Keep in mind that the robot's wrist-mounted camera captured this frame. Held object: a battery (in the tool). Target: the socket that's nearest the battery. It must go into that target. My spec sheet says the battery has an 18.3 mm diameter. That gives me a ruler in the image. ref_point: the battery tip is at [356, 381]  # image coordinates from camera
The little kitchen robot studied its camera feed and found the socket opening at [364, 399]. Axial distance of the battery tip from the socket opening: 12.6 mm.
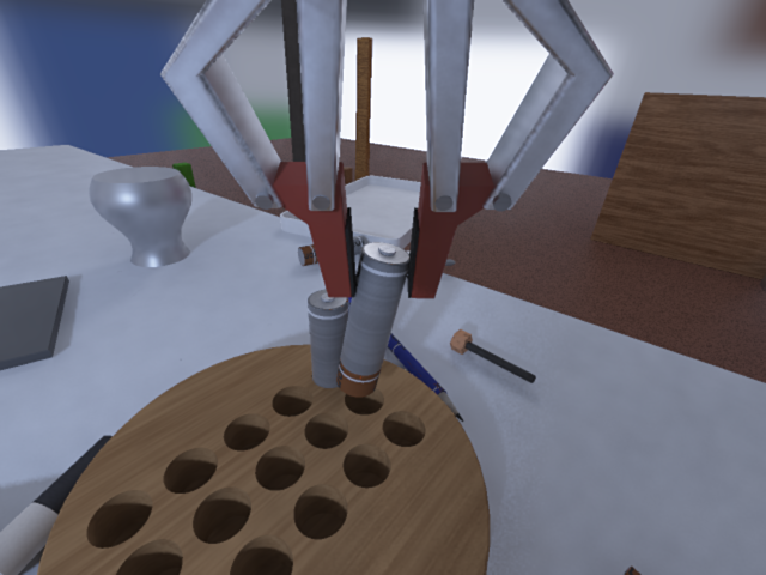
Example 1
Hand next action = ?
Tilt the battery's tail end 9° left, pivoting on its lower end. Move the battery 3.9 mm right and 1.6 mm away from the camera. Then push it straight in.

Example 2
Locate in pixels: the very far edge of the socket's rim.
[364, 384]

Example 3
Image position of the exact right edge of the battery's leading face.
[376, 384]

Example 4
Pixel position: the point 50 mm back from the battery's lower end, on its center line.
[378, 287]

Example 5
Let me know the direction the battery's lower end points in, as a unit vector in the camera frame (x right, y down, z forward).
[-0.19, 0.84, 0.51]

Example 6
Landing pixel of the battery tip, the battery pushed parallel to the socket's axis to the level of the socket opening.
[356, 401]
